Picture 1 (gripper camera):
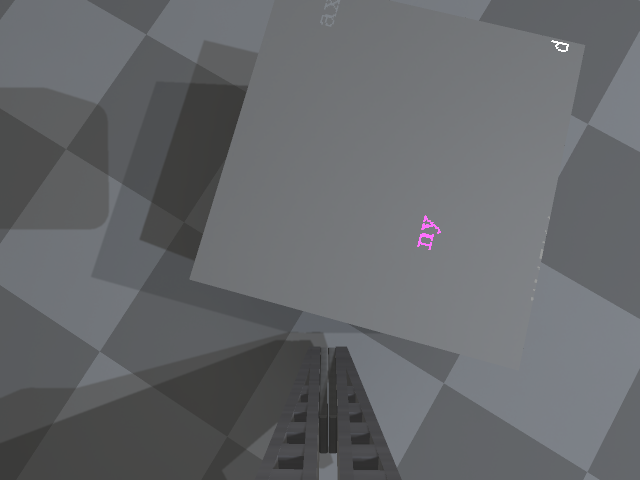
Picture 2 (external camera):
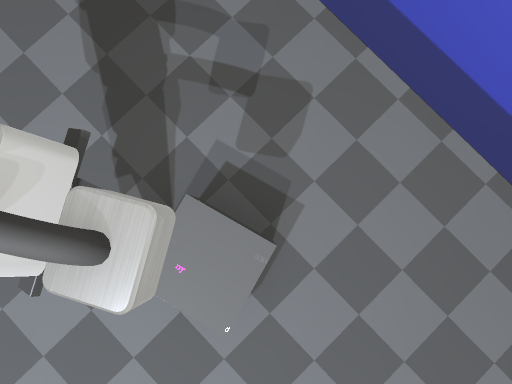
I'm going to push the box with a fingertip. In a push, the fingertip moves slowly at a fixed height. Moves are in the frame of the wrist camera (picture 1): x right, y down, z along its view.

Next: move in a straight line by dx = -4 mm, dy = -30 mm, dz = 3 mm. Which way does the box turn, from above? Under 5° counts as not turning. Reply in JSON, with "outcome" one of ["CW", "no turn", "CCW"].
{"outcome": "CW"}

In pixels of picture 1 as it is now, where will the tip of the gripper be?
(317, 274)

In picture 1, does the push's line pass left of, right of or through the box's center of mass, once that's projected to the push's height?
Left of it
